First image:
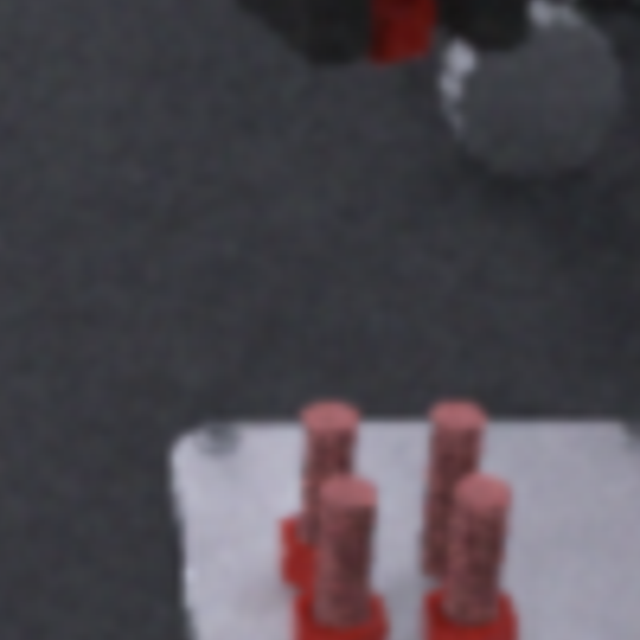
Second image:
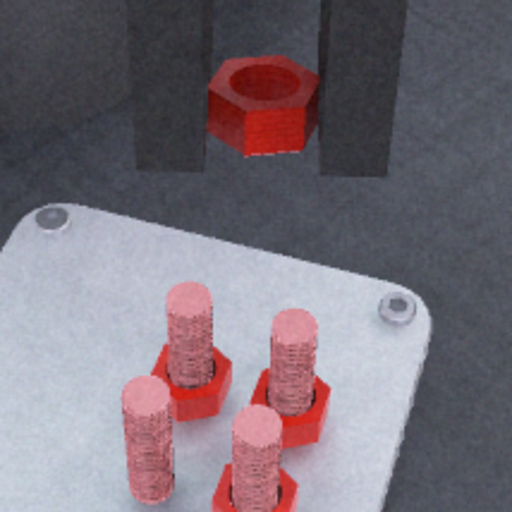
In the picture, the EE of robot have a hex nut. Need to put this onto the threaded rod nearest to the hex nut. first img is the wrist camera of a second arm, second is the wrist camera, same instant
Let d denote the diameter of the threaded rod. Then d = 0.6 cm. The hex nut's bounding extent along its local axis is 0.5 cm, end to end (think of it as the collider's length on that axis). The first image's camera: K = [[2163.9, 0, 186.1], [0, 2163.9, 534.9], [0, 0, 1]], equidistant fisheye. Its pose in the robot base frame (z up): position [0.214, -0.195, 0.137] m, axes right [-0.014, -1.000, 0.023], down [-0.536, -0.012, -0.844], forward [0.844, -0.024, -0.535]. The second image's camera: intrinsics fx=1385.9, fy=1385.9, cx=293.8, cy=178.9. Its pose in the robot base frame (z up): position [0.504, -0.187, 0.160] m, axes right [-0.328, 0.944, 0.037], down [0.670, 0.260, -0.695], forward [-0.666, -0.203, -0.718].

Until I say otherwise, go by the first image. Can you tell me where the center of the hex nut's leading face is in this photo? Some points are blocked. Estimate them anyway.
[375, 38]

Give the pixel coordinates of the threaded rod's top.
[332, 415]

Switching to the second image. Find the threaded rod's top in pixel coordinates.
[257, 424]

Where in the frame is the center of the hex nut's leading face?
[263, 128]

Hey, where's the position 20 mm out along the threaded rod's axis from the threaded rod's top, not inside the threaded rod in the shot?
[261, 317]

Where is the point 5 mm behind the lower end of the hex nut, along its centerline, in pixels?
[264, 83]

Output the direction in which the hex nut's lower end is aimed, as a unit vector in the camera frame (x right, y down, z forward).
[-0.04, 0.83, 0.56]

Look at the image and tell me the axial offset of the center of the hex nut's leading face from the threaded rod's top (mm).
44.0

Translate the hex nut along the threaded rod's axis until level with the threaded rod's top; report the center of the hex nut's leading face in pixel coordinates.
[255, 396]

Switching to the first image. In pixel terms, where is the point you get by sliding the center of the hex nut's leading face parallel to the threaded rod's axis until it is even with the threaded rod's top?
[349, 432]

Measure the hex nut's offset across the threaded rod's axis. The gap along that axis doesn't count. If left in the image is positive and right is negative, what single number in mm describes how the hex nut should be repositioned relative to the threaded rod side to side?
+2.0 mm

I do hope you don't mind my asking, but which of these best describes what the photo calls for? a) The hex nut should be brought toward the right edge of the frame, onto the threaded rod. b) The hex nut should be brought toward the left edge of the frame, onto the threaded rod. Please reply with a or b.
b

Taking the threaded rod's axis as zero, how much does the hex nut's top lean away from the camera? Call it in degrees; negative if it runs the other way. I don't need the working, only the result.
-10.6

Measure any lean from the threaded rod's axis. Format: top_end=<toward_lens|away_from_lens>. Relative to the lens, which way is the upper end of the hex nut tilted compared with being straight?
top_end=toward_lens

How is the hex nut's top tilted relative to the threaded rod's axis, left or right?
Right

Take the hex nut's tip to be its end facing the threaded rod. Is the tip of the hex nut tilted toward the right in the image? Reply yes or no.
no

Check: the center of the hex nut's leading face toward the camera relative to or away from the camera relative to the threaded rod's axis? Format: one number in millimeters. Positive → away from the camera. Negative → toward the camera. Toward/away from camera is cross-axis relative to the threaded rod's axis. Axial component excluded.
-3.5

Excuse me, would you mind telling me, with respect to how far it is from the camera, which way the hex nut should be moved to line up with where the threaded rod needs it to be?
Farther from the camera
